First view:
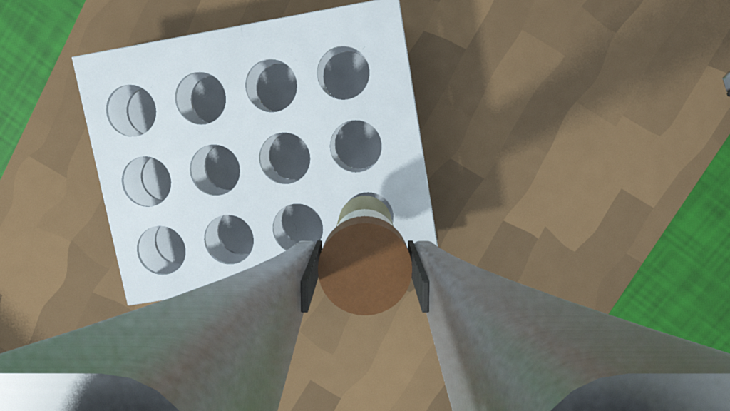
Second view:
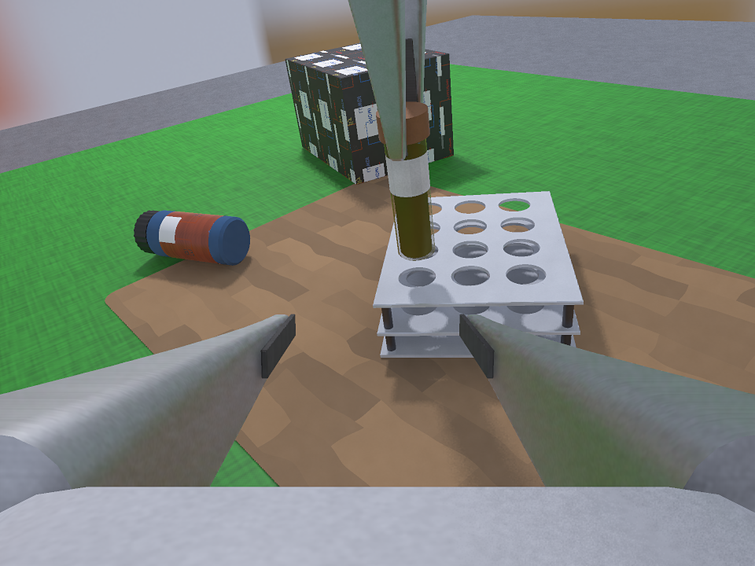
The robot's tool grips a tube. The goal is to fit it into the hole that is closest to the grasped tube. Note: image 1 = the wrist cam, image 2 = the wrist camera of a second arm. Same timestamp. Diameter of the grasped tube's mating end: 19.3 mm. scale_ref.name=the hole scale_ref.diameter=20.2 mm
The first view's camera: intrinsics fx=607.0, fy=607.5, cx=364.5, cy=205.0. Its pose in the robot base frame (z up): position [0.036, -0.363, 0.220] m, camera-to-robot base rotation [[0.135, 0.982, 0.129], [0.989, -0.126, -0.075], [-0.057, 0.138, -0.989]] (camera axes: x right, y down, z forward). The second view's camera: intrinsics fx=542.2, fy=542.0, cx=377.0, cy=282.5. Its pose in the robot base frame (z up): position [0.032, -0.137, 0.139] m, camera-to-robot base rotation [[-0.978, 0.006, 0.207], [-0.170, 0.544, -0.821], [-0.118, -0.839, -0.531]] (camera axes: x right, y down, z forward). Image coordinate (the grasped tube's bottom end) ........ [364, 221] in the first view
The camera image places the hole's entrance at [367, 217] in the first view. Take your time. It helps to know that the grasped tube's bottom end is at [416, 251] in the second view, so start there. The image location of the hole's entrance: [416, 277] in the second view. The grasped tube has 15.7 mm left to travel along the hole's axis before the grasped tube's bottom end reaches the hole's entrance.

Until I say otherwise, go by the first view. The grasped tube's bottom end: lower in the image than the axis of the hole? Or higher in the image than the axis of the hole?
Higher

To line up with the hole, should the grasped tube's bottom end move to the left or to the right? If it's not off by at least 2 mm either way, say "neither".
neither

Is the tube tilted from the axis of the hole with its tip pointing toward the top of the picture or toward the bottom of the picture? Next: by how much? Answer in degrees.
0 deg

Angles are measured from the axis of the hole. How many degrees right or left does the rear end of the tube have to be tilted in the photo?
3° left.

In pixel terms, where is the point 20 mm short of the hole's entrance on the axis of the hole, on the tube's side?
[364, 226]

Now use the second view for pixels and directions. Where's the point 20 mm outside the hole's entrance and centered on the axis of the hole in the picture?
[413, 244]

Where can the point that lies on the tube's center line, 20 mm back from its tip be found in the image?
[413, 217]

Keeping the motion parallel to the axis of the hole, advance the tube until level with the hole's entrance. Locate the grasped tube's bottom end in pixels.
[419, 276]

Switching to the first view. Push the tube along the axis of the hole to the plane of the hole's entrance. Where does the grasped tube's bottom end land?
[367, 214]
